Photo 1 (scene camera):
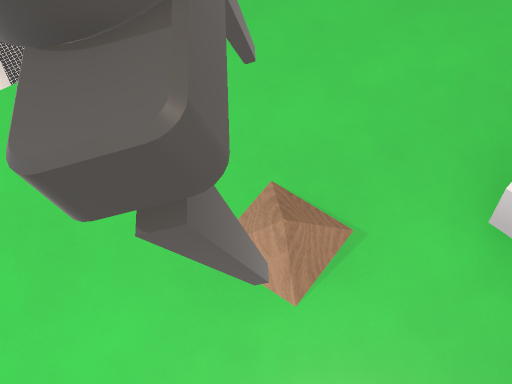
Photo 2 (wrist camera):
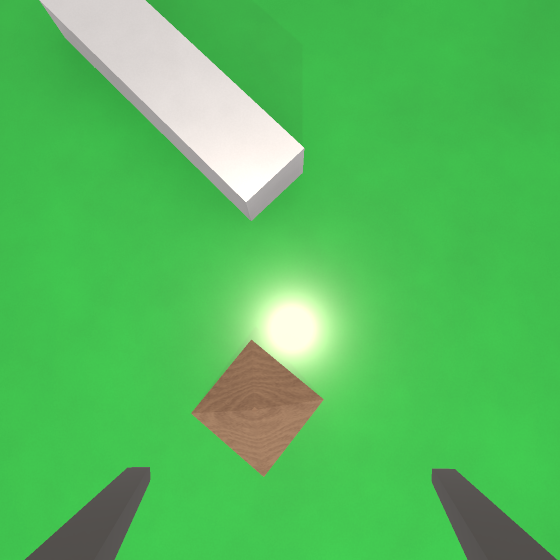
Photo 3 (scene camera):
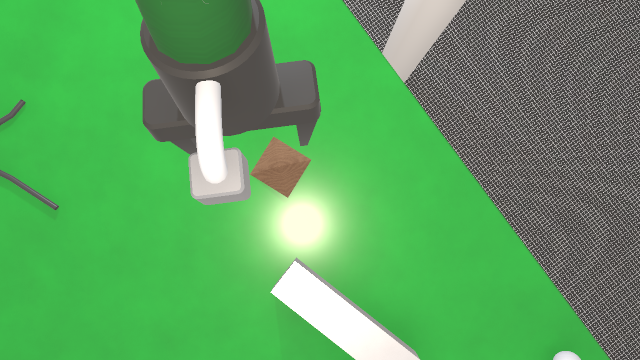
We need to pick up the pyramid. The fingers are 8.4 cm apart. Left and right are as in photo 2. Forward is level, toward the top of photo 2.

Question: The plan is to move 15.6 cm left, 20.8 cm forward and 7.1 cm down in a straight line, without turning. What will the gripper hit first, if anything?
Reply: The solid steel bar
